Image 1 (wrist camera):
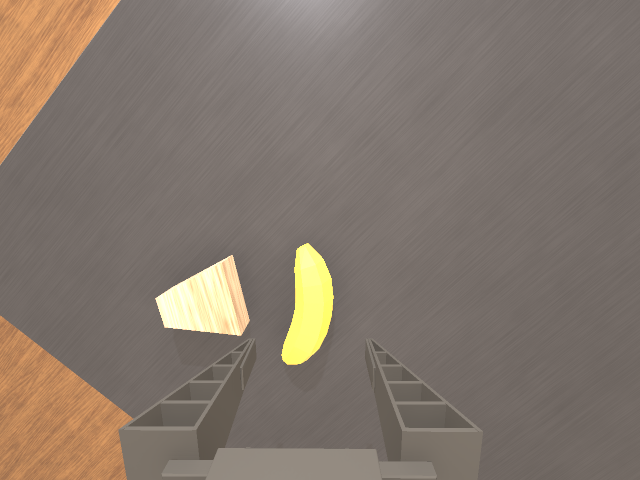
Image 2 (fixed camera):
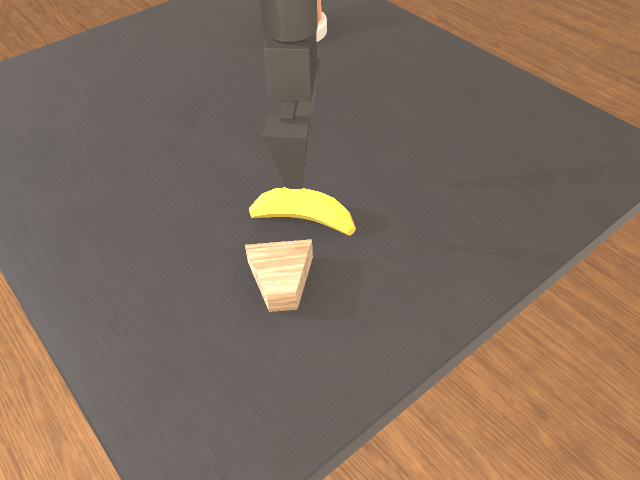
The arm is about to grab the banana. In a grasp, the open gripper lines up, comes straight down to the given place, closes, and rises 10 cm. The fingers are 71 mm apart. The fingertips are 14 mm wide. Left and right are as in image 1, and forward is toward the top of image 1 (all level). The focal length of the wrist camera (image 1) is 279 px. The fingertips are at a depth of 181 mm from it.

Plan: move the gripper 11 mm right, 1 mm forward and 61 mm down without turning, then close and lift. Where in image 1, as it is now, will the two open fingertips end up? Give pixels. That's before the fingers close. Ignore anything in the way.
(286, 307) and (368, 307)

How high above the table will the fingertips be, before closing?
11 mm

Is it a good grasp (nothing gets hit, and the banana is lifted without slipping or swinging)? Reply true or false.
true
